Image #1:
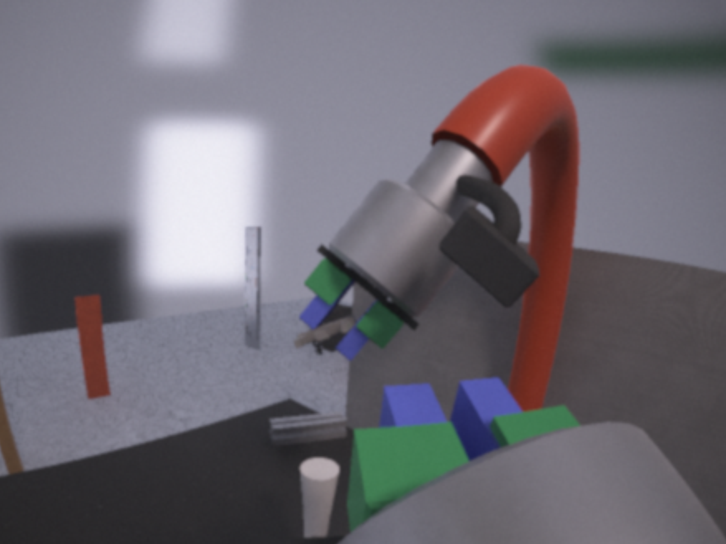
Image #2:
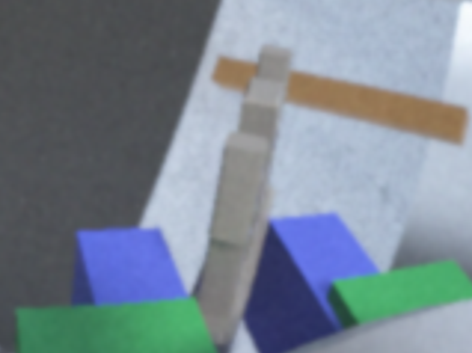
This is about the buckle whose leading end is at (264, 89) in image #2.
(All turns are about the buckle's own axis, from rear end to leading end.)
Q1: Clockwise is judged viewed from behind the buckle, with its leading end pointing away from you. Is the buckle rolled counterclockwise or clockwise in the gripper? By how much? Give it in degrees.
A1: 31.4° counterclockwise
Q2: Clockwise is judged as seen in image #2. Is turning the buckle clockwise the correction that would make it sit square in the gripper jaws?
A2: no
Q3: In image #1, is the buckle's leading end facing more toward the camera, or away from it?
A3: toward
